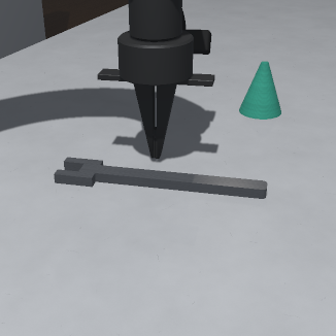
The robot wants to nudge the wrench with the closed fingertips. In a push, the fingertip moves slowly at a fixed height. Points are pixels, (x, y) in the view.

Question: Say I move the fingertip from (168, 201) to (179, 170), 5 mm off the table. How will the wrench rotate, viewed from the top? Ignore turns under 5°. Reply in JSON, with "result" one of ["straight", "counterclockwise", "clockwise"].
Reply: {"result": "counterclockwise"}

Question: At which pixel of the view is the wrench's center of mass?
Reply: (150, 178)
